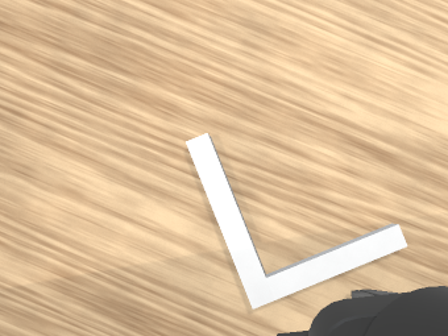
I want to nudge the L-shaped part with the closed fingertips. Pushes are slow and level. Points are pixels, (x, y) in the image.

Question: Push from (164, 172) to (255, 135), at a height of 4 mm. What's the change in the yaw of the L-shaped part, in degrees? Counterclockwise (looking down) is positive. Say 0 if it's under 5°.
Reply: -29

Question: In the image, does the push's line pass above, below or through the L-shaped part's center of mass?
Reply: Above it

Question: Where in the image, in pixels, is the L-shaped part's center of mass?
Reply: (277, 238)

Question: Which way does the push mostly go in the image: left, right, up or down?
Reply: right
